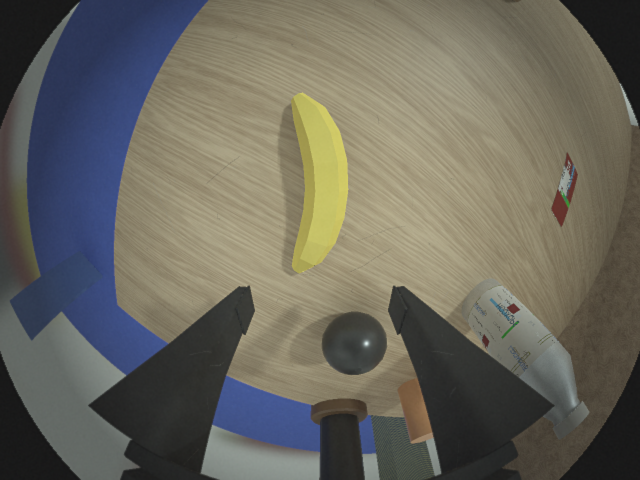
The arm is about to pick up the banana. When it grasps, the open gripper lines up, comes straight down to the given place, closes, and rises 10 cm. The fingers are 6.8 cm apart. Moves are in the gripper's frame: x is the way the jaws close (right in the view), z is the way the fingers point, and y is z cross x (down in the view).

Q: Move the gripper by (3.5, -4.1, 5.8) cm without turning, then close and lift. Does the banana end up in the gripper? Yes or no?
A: No

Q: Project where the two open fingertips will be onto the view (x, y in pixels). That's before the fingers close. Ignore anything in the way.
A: (322, 193) and (418, 196)

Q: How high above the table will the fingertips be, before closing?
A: 0.6 cm
